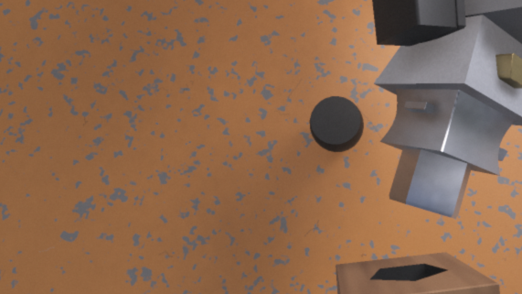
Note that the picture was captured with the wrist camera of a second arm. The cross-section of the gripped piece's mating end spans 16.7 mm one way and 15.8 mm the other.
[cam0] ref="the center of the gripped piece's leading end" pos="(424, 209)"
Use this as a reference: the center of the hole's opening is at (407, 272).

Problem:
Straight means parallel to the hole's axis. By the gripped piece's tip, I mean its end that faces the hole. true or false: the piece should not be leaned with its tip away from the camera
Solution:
false
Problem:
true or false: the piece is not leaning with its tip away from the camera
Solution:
true
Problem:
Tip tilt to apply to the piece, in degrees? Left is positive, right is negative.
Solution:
-21°
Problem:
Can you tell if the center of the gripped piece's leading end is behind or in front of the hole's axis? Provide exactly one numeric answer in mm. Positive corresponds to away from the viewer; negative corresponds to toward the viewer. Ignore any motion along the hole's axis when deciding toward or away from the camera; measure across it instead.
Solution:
0.8
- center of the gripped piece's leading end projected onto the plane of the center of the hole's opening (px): (429, 269)
